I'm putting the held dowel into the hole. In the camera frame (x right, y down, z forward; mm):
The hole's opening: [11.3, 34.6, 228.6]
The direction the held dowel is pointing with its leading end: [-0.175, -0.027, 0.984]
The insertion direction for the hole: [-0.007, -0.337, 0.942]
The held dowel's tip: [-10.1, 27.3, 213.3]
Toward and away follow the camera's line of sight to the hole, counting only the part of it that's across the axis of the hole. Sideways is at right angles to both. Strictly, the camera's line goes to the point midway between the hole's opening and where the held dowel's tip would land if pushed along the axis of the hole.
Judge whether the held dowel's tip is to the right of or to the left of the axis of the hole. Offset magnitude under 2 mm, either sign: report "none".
left

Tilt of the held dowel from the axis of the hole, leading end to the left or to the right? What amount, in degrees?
left, 10°

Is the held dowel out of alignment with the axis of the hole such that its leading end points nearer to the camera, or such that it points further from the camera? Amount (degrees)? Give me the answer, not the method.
further, 18°

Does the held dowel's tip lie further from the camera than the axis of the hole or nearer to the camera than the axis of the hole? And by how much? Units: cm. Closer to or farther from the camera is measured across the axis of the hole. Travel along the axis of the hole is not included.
nearer, 1.2 cm
